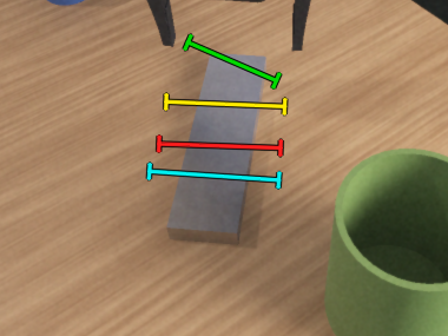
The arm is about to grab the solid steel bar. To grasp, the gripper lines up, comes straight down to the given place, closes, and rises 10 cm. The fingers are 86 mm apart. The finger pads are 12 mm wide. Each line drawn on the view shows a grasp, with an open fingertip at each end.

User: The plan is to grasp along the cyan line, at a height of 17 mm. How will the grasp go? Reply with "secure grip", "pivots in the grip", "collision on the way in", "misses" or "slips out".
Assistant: misses
